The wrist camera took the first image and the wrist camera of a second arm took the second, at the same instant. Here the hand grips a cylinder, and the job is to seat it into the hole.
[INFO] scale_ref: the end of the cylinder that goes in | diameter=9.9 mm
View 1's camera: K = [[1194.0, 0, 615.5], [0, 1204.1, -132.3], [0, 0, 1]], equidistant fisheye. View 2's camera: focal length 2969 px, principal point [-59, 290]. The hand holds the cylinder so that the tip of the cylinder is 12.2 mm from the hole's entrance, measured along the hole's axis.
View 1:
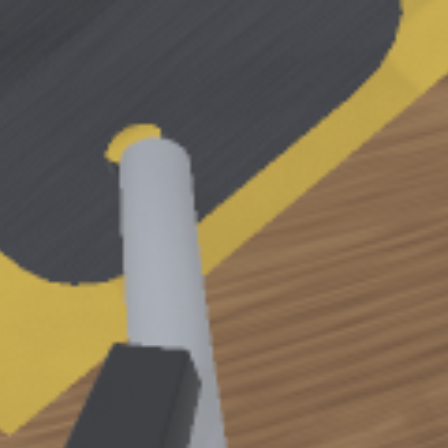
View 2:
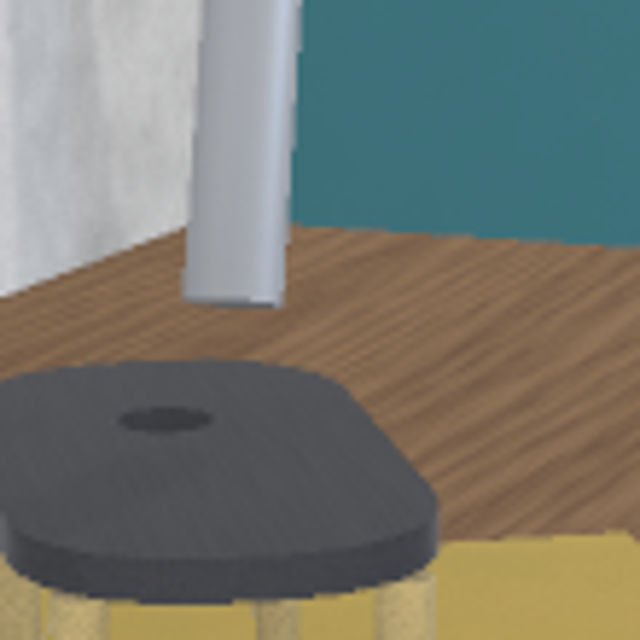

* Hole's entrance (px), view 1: [138, 152]
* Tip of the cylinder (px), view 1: [154, 165]
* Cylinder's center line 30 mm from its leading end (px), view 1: [168, 332]
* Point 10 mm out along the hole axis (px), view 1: [160, 193]
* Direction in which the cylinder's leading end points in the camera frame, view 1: [-0.34, -0.47, 0.82]
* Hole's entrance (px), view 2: [164, 420]
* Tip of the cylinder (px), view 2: [232, 303]
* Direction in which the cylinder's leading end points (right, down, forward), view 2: [-0.07, 0.99, -0.08]
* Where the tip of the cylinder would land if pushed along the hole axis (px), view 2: [234, 423]
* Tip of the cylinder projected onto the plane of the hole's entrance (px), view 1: [127, 115]
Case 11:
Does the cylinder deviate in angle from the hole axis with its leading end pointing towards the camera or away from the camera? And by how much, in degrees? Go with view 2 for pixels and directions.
Towards, 17°
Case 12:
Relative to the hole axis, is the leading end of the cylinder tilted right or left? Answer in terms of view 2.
Left
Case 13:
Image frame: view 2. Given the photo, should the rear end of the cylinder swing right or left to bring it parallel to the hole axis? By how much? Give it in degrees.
Left, 5°
